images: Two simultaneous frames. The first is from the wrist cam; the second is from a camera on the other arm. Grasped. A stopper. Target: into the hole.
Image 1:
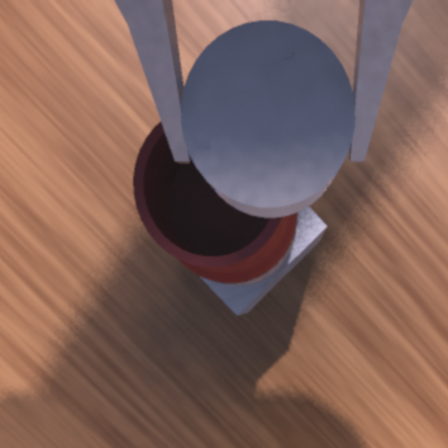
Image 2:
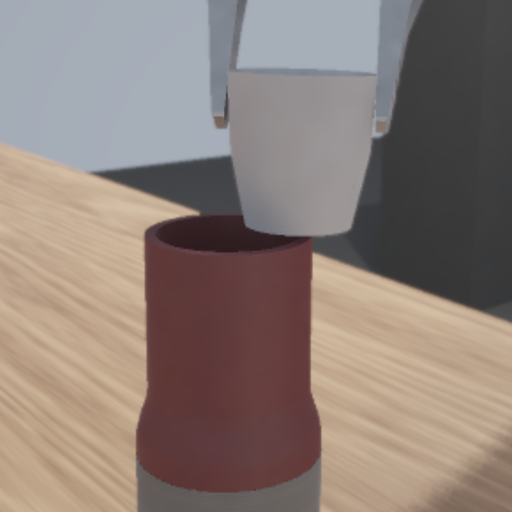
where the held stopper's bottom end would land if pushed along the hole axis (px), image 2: (298, 228)
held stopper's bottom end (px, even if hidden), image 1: (271, 161)
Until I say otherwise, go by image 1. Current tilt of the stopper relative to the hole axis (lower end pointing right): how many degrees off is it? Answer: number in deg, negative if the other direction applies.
-1
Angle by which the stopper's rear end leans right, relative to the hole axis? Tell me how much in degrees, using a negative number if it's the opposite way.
1
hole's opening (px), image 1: (210, 187)
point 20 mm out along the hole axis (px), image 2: (228, 117)
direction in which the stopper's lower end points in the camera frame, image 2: [-0.03, 0.98, 0.17]
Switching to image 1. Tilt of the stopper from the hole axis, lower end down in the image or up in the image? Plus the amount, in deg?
down, 3°
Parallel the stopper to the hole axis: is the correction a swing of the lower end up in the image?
yes
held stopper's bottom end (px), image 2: (298, 224)
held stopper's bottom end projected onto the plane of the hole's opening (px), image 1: (271, 161)
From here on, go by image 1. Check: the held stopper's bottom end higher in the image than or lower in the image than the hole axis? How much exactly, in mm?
higher, 4 mm
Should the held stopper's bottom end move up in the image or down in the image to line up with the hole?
down
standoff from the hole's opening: 1 mm
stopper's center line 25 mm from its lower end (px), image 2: (302, 82)
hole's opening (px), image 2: (228, 232)
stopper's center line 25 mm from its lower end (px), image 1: (268, 119)
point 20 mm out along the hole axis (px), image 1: (195, 167)
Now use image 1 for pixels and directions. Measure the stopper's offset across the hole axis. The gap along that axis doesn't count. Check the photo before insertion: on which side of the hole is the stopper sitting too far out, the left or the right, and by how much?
The right, 12 mm
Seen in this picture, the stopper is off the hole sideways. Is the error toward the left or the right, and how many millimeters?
Toward the right, 12 mm
